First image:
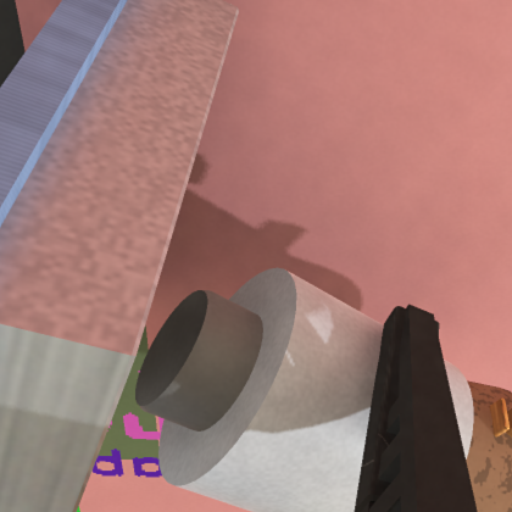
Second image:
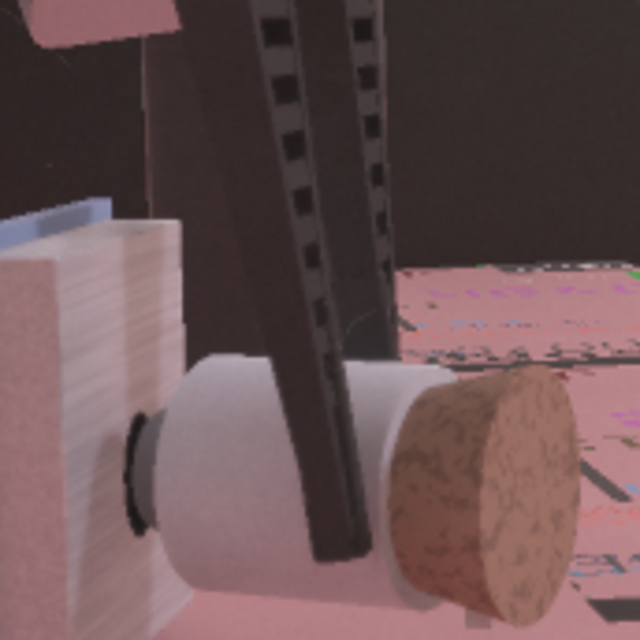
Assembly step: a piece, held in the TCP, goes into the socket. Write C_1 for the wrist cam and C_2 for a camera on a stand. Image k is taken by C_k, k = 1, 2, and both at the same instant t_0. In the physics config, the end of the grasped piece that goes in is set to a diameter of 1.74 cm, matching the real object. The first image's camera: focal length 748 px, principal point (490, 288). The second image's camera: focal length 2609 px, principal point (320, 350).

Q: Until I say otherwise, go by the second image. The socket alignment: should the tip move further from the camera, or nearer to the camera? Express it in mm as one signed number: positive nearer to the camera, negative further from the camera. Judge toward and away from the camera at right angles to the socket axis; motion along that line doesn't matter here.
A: -7.2

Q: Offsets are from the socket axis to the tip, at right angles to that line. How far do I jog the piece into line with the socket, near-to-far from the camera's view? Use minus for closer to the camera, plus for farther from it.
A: +7.2 mm

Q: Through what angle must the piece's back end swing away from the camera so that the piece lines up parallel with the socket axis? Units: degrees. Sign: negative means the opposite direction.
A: 16.0

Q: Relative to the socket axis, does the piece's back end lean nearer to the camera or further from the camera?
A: nearer

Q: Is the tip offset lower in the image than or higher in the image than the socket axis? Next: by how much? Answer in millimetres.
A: higher, 0.7 mm

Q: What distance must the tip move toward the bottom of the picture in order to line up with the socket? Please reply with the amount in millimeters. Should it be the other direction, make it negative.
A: 0.7

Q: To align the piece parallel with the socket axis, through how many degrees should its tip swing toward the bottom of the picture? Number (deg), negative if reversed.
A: 3.3

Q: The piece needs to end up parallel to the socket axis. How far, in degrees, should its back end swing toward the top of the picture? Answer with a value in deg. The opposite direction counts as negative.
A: 3.3
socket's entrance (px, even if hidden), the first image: (144, 289)
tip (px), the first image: (170, 346)
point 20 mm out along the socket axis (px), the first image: (300, 332)
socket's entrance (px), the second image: (140, 474)
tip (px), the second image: (163, 469)
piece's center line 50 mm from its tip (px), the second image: (502, 493)
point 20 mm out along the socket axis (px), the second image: (280, 474)
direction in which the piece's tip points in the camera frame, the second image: [-0.89, -0.04, 0.45]
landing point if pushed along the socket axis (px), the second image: (126, 469)
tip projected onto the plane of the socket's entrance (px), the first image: (128, 335)
